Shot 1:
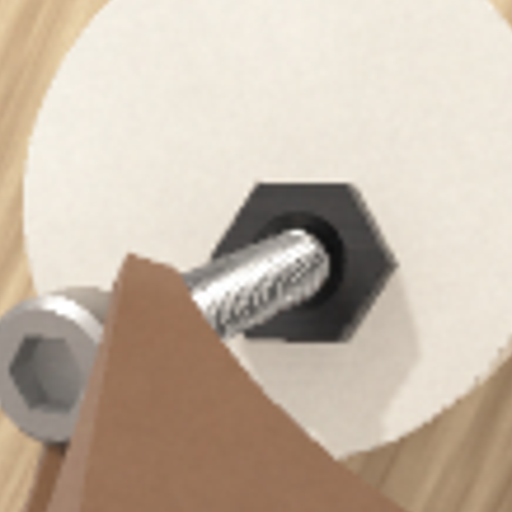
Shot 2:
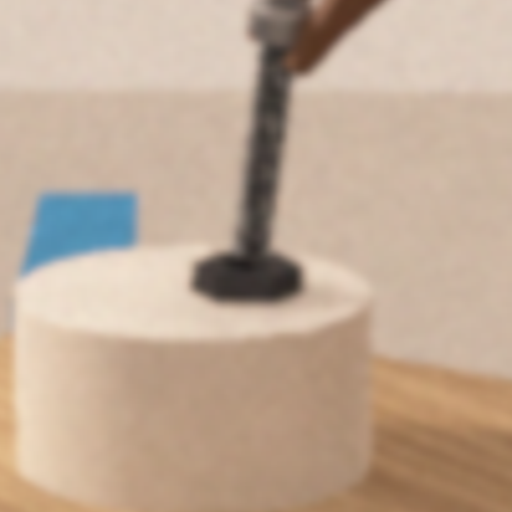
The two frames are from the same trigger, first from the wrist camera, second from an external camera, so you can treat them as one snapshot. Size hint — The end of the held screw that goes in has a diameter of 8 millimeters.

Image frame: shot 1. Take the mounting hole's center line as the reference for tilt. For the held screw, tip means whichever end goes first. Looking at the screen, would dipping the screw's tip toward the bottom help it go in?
Yes
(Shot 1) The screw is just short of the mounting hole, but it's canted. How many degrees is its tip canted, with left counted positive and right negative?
-8°
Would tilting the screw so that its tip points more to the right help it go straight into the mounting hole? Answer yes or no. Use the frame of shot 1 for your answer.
no
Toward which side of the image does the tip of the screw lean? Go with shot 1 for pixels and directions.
Right
